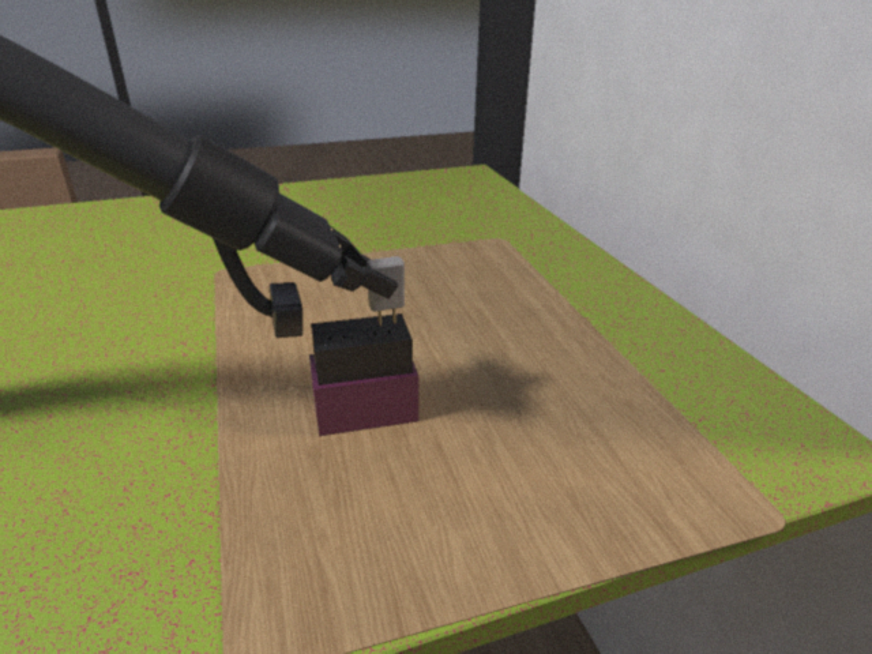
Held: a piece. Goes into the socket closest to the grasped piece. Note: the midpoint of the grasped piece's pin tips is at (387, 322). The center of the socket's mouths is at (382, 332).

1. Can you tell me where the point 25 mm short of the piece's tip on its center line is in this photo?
(386, 298)

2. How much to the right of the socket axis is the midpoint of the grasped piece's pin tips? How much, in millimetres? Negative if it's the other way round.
4.8

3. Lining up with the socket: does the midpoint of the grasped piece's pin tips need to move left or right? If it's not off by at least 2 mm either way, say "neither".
Left

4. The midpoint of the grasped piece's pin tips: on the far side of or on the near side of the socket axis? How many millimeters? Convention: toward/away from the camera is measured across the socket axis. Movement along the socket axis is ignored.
Hard to tell from this view: probably between 4.0 mm to the near side and 6.0 mm to the far side. I'd look again from closer, or from another side.

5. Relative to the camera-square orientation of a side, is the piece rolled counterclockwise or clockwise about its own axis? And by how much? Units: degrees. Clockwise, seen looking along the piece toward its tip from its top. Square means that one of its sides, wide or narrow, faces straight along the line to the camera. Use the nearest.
Can't tell exactly from this view: probably between 4° counterclockwise and 42° counterclockwise. A closer look or another angle would help.

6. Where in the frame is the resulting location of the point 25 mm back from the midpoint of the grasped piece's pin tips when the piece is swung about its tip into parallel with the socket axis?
(386, 297)

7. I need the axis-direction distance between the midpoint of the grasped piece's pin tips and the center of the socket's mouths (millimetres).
9.5 mm

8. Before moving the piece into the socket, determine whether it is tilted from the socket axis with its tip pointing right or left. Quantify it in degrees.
0°

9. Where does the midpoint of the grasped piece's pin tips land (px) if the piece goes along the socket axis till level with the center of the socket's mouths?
(387, 331)

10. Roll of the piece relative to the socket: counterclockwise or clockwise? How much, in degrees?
Unclear from this view: probably between 13° clockwise and 26° counterclockwise. I'd look again from closer, or from another side.

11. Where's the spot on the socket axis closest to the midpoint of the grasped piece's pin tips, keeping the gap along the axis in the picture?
(381, 323)

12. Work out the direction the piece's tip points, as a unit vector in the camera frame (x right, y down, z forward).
[-0.02, 0.83, 0.55]
